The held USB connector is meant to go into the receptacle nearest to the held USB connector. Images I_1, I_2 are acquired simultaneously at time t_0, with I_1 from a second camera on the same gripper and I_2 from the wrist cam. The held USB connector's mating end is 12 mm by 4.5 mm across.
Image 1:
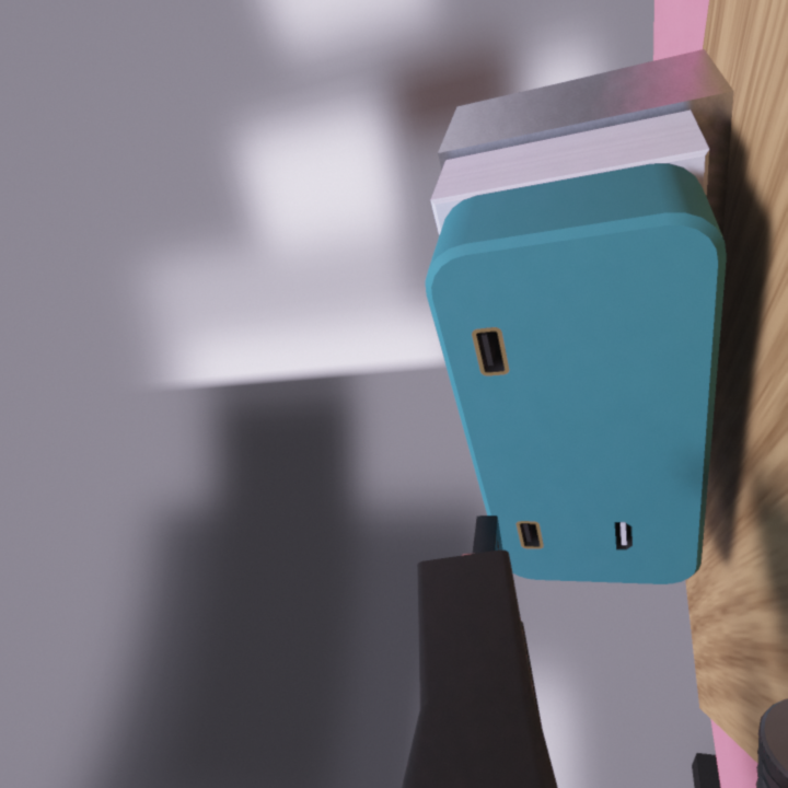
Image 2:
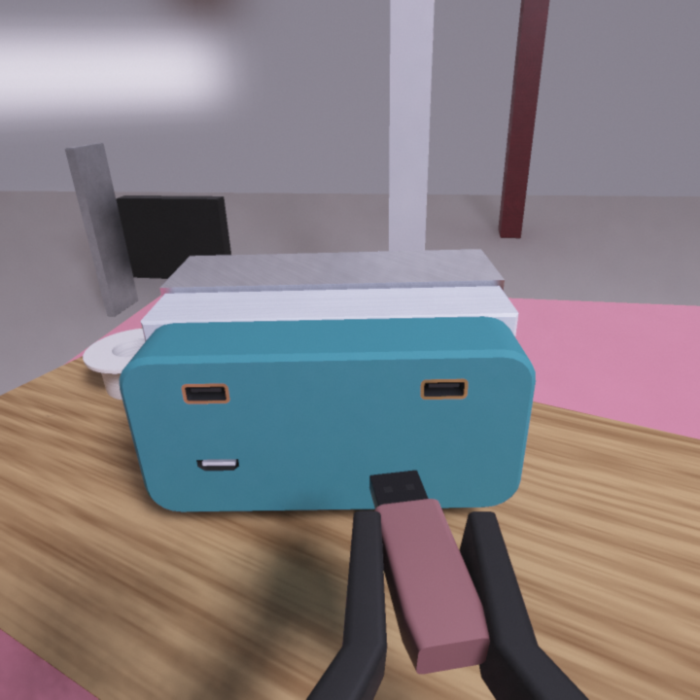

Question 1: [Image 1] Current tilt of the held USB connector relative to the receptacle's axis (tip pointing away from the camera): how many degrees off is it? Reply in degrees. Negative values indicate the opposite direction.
10

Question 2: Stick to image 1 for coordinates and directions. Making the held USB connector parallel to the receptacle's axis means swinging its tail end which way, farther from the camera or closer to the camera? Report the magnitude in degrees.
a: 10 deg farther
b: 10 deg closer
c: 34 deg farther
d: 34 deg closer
a

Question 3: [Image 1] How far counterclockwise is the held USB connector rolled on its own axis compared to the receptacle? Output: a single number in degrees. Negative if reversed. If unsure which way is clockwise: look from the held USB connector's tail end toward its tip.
-2

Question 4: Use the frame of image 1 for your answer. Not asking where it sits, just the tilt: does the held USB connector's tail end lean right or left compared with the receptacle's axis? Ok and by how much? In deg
1 deg right

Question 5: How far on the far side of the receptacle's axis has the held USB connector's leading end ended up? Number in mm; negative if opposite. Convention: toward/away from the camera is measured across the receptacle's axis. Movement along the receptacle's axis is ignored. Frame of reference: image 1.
18.1

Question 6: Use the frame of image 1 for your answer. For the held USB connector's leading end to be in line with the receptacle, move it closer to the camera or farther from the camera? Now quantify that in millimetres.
18.1 mm closer
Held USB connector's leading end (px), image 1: (490, 535)
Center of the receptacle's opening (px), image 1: (490, 352)
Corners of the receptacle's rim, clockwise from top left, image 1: (475, 332), (497, 330), (505, 371), (484, 372)
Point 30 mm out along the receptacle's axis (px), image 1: (478, 438)
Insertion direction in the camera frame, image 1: [0.21, -0.66, 0.72]
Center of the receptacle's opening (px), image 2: (444, 389)
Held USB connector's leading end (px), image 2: (393, 478)
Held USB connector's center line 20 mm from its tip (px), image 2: (415, 543)
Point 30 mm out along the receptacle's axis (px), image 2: (461, 448)
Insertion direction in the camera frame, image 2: [0.01, -0.45, 0.89]
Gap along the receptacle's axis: 41.1 mm
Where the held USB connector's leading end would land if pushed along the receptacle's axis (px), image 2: (384, 391)
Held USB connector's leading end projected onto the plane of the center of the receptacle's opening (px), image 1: (504, 407)

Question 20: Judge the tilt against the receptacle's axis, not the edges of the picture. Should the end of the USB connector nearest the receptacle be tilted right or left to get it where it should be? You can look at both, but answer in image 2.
right

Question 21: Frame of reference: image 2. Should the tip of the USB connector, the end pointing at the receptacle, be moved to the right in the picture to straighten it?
Yes

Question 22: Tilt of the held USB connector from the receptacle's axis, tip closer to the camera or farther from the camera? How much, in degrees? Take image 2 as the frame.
5 deg closer

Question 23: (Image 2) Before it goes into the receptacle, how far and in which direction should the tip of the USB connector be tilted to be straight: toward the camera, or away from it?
5° away from the camera

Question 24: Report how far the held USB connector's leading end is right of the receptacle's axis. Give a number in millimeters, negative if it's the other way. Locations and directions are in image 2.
-18.5
